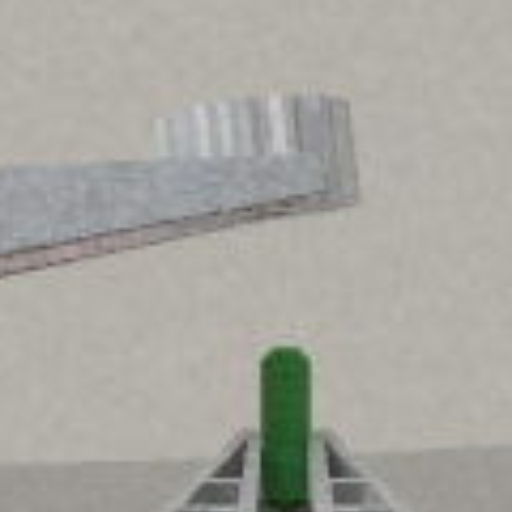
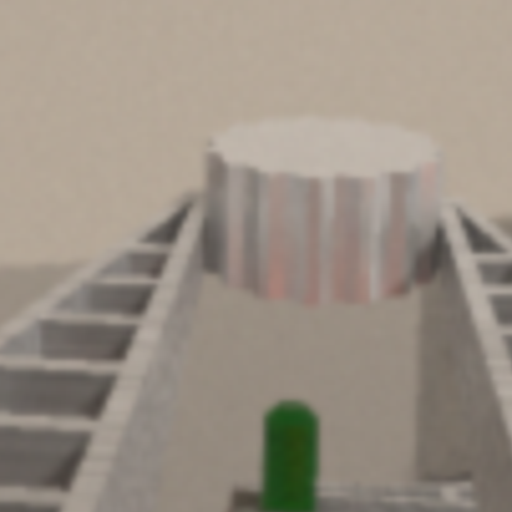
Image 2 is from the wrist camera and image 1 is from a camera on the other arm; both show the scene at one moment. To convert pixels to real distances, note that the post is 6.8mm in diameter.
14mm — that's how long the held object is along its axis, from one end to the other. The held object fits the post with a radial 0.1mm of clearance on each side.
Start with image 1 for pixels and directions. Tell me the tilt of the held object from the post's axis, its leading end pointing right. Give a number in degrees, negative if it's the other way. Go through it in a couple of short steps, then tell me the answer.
Leading end at (262, 215)
10 mm back along its center line: (254, 143)
If it were straight, that would be at (262, 142)
The difference has a component of 8.8 px left
At about 7.37 px/mm, that's 8.8 / 7.37 = 1.2 mm
Its back end leans asin(1.2 / 10) = 7° that way, so its leading end points right
So: 7
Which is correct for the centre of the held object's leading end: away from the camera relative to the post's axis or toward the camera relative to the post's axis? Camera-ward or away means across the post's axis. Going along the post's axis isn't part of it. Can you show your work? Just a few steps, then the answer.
Image 1: leading end at (262, 215), post at (285, 348)
Image 2: leading end at (321, 264), post at (291, 405)
Let g be the gap along the axis, d the offset away from image 1's camera, and s the offset to the right in image 1
s ≈ -3.1 mm
In image 1 it looks 18.0 mm out along the axis: 1.0 g + 0.06 d = 18.0
In image 2 it looks 3.1 mm across the axis (right is positive): -1.0 d - 0.08 s = 3.1
Solving: g = 18.2 mm, d = -2.9 mm
So: toward
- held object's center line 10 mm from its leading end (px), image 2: (323, 181)
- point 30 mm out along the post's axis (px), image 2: (296, 159)
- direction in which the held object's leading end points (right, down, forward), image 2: [-0.03, 0.99, 0.15]
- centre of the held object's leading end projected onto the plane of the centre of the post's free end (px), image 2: (317, 413)
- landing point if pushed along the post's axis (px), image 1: (262, 349)
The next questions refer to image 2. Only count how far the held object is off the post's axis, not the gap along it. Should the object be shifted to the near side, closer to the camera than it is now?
No
